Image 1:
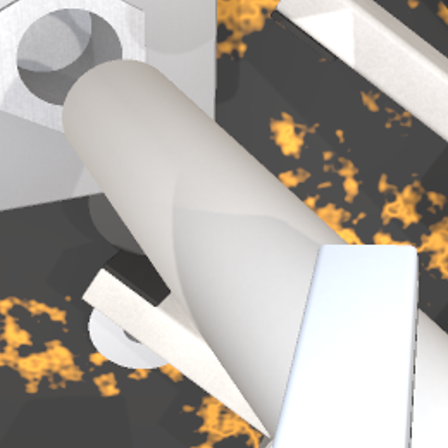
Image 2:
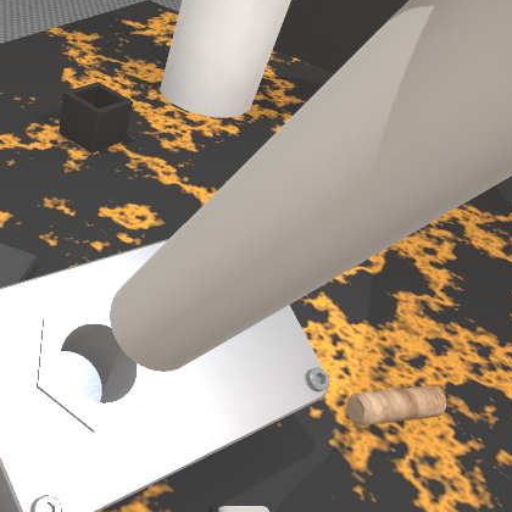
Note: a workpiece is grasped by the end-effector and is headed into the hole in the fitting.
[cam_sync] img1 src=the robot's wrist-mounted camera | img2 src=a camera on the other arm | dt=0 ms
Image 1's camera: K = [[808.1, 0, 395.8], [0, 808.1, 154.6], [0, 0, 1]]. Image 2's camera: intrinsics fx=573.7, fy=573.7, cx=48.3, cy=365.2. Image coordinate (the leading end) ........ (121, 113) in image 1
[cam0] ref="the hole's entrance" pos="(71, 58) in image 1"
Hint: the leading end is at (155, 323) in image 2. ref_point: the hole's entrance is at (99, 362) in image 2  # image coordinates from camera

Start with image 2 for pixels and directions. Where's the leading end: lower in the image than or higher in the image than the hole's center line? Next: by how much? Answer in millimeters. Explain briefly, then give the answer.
Leading end at (155, 323), hole at (99, 362)
Gap along the axis ≈ 30.1 mm
Pushed straight in, it lands at (97, 366)
Its miss has a component of 4.2 px down in the image
Scale that way ≈ 3.77 px/mm
Offset = 4.2 / 3.77 = 1.1 mm
=> Lower, 1.1 mm

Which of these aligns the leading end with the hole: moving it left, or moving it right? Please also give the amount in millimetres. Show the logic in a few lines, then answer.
Leading end at (155, 323), hole at (99, 362)
Gap along the axis ≈ 30.1 mm
Pushed straight in, it lands at (97, 366)
Its miss has a component of 1.8 px left
Scale that way ≈ 3.68 px/mm
Offset = 1.8 / 3.68 = 0.5 mm
=> Right, 0.5 mm

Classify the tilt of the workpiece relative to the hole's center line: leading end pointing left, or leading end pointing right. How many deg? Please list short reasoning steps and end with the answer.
Leading end at (155, 323)
50 mm back along its center line: (348, 175)
If it were straight, that would be at (348, 180)
The difference has a component of 0.9 px right
At about 6.48 px/mm, that's 0.9 / 6.48 = 0.1 mm
Its back end leans asin(0.1 / 50) = 0° that way
=> 0°

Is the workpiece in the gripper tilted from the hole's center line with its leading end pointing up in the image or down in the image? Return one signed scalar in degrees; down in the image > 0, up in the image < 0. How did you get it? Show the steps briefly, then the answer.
Leading end at (155, 323)
50 mm back along its center line: (348, 175)
If it were straight, that would be at (348, 180)
The difference has a component of 5.4 px up in the image
At about 6.88 px/mm, that's 5.4 / 6.88 = 0.8 mm
Its back end leans asin(0.8 / 50) = 1° that way, so its leading end points down in the image
=> 1

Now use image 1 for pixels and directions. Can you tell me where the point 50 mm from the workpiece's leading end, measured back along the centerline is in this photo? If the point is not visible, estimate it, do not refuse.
(234, 242)

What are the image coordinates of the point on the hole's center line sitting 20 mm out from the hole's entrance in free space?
(100, 90)

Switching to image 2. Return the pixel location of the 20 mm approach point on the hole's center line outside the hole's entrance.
(135, 335)

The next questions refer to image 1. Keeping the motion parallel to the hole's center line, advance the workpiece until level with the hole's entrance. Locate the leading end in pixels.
(75, 62)
